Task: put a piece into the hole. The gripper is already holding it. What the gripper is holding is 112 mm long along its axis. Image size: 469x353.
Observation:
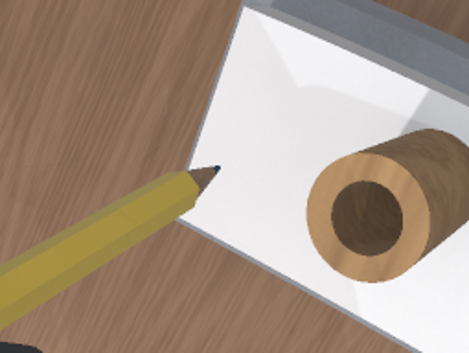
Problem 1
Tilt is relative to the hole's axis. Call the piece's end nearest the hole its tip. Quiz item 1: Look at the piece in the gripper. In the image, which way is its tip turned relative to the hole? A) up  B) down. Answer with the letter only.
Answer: A
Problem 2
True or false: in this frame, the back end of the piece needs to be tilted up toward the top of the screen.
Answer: True
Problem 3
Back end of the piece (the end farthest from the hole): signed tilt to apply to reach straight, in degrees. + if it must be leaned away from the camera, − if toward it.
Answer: -2.9°
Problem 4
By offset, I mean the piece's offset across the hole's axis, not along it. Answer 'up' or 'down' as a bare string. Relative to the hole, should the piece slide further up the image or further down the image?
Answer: down
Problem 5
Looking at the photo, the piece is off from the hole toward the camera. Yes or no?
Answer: No
